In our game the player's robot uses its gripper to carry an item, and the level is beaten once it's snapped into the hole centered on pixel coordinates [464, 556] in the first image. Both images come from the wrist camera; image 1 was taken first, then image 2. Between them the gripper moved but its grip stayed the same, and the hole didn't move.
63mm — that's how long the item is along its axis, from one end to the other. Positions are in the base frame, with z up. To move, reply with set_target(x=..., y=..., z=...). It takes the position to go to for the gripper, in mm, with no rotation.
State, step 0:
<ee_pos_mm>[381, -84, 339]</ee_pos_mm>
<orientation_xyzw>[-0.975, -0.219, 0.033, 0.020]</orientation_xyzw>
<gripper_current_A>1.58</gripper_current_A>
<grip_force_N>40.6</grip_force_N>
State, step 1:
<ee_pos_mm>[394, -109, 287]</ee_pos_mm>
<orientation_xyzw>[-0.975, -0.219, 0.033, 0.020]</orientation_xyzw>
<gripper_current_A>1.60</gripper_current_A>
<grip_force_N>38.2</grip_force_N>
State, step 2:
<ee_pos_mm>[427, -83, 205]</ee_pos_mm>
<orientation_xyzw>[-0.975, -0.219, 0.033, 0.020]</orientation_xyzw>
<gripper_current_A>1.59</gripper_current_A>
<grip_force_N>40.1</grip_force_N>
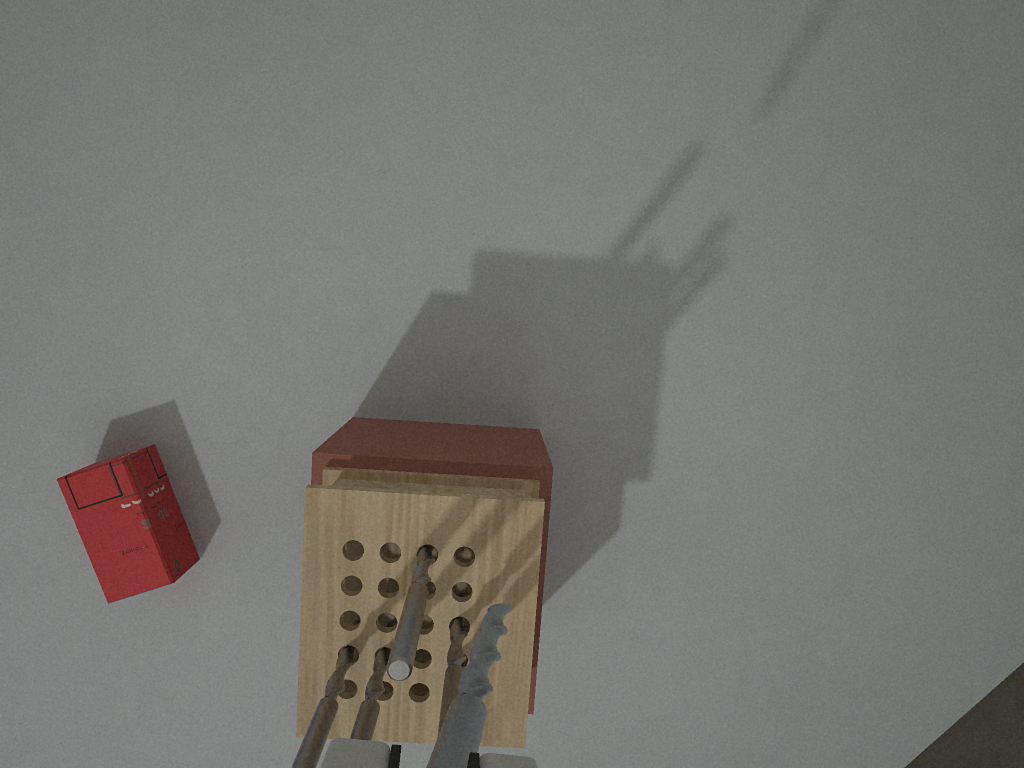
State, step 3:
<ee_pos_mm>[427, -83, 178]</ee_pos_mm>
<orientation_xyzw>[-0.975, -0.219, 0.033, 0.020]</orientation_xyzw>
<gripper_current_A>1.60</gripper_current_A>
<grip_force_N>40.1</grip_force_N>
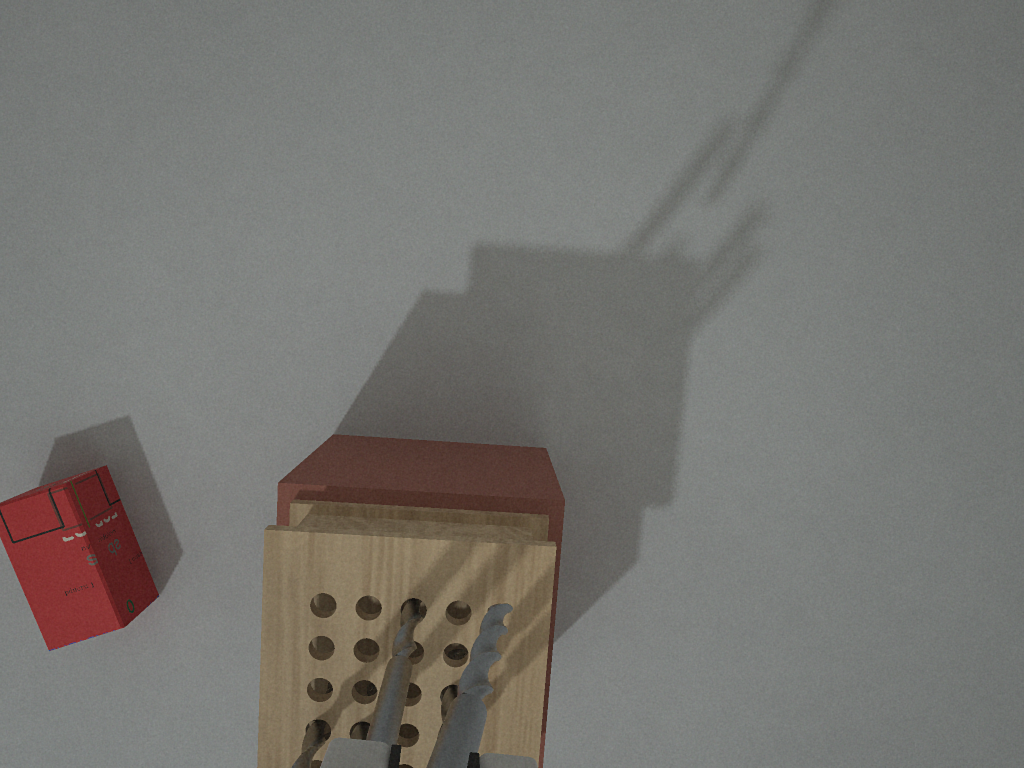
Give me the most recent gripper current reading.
1.60 A
